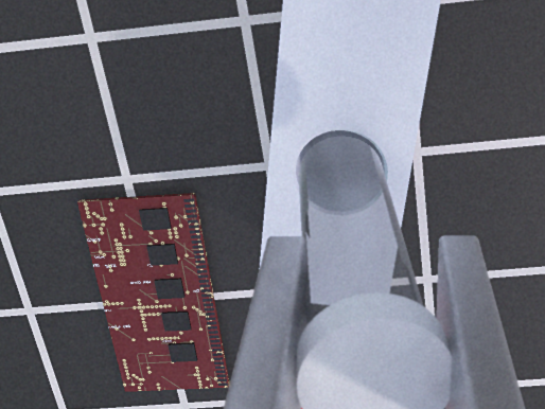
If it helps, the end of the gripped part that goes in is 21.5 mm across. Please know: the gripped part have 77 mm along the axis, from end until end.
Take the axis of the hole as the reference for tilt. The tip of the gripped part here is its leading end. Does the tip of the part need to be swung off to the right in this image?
Yes.

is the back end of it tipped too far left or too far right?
right

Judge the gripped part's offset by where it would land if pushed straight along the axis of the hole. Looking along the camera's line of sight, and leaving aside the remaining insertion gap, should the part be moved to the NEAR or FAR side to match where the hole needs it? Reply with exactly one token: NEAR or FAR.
FAR

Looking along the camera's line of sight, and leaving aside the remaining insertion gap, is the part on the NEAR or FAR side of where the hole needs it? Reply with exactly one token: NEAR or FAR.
NEAR

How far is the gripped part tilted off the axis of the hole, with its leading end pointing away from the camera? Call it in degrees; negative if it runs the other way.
-1

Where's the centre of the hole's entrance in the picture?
(340, 173)

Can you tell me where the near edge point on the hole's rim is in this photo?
(343, 131)

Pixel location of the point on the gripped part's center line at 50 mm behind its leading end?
(359, 286)

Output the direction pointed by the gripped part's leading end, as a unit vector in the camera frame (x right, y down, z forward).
[-0.07, -0.43, 0.90]

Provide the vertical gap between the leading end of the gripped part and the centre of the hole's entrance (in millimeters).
16.2 mm

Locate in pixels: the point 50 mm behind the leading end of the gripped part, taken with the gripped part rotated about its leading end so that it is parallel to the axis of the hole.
(330, 279)

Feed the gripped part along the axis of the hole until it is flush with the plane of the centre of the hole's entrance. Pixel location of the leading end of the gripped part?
(342, 149)
